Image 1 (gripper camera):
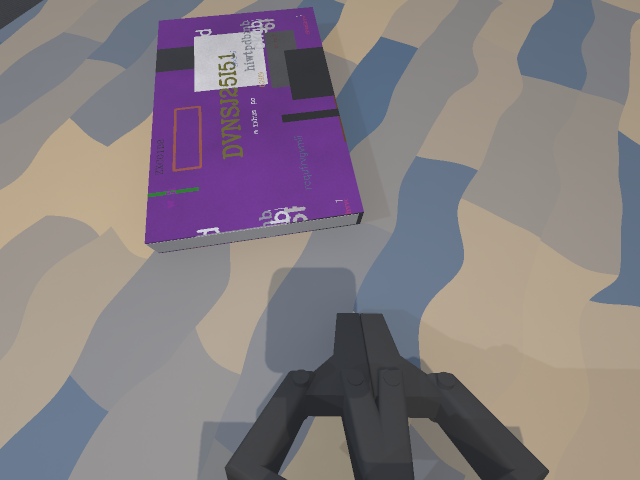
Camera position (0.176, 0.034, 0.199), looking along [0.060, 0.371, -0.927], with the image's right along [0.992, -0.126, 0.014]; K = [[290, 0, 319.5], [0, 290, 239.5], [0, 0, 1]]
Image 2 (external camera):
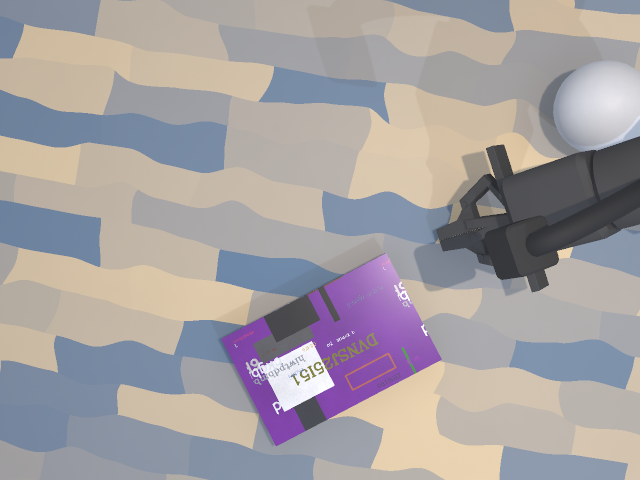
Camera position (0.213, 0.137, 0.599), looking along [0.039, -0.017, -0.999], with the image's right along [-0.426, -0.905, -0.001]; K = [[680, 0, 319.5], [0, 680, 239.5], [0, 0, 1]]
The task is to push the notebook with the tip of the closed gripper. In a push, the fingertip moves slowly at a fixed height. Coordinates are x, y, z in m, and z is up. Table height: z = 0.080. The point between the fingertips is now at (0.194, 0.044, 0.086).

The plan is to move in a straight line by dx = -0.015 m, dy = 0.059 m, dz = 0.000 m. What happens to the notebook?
It slides along with almost no turn.
